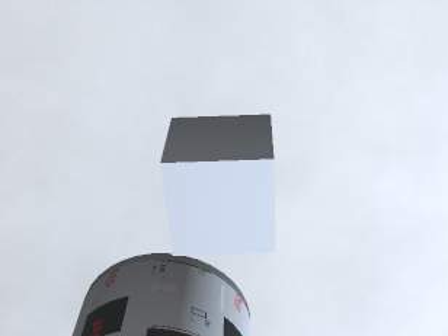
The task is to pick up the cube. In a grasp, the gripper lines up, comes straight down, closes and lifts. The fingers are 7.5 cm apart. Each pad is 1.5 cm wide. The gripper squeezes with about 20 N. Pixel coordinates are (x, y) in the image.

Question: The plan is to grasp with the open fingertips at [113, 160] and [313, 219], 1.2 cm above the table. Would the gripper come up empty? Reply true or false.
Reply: false
